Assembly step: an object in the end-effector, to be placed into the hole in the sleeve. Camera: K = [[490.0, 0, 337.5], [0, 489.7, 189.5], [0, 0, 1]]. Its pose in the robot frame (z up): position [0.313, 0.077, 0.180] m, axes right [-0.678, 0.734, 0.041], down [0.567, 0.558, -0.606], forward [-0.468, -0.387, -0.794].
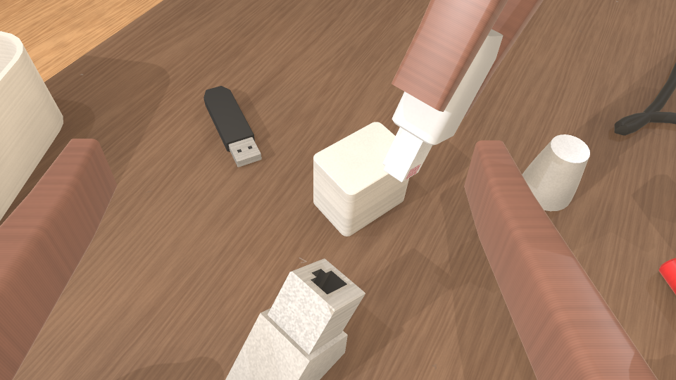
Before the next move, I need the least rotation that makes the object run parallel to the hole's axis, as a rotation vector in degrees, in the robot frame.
[0, -9, 0]
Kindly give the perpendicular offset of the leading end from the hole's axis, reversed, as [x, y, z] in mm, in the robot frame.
[5.4, 0.0, 4.0]
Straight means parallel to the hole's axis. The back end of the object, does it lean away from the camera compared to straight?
No
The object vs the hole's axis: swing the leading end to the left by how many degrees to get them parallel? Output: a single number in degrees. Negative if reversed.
3
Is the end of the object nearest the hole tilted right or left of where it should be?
right
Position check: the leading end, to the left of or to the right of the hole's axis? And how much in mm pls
2 mm right
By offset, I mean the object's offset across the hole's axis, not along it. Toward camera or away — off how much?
6 mm away from the camera.
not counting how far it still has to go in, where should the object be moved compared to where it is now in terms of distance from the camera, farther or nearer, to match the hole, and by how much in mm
nearer, 6 mm
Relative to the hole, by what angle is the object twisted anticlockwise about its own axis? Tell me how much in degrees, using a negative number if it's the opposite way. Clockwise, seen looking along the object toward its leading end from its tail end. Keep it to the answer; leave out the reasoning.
4
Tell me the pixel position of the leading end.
[400, 171]
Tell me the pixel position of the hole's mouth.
[329, 282]
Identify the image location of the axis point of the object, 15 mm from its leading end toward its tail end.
[422, 128]
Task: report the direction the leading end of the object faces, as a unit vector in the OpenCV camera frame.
[-0.35, 0.80, 0.49]
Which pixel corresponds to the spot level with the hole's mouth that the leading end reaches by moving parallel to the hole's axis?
[340, 276]
